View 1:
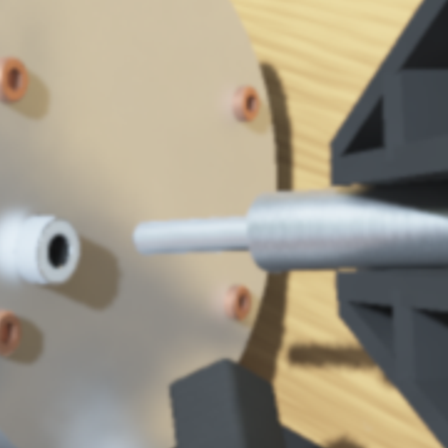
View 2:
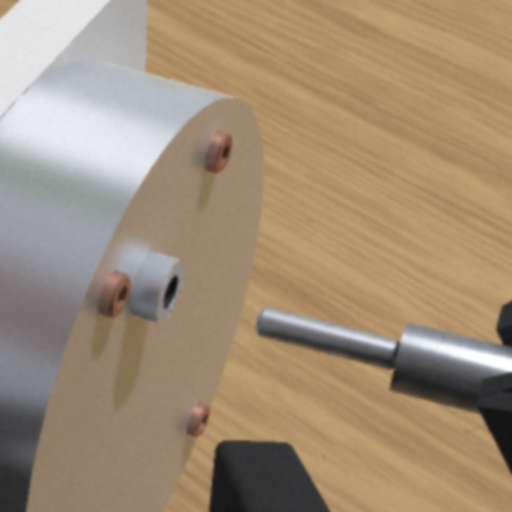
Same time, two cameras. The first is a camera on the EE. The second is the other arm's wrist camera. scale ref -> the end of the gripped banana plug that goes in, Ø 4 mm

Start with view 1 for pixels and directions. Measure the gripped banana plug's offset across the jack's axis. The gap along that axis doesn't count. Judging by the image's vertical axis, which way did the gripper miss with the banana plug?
Up
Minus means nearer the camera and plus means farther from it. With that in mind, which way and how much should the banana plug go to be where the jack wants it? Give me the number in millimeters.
-1.9 mm
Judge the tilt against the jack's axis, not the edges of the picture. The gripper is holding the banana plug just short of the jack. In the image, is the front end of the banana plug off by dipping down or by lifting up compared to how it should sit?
down
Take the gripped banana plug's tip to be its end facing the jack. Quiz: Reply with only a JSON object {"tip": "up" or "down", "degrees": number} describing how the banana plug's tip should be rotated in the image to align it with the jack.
{"tip": "up", "degrees": 6}
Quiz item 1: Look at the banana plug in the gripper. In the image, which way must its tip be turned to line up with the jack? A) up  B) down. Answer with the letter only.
A
